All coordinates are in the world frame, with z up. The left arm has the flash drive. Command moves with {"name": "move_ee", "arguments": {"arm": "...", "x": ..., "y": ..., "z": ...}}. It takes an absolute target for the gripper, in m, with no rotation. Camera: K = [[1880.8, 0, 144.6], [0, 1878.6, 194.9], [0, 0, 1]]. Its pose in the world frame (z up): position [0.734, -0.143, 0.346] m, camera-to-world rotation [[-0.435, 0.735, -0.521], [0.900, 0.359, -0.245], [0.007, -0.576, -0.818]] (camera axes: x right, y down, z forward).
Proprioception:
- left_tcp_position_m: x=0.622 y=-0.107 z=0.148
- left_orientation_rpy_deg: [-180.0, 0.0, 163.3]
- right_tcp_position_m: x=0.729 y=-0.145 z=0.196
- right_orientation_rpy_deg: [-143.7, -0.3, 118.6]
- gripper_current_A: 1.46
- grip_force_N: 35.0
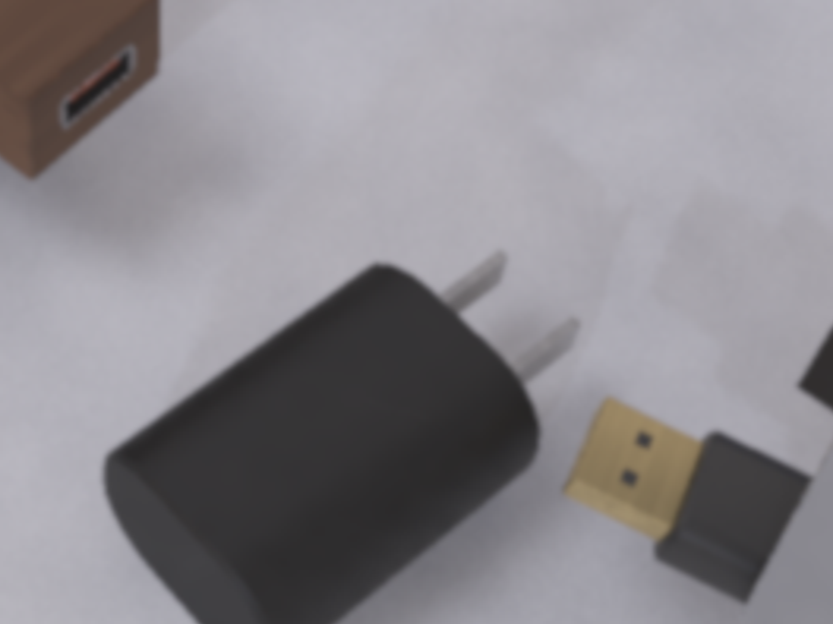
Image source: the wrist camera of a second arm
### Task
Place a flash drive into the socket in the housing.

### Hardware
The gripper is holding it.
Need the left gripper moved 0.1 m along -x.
{"name": "move_ee", "arguments": {"arm": "left", "x": 0.522, "y": -0.107, "z": 0.148}}

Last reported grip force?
35.0 N

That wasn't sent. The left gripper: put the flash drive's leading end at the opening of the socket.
{"name": "move_ee", "arguments": {"arm": "left", "x": 0.601, "y": -0.180, "z": 0.149}}
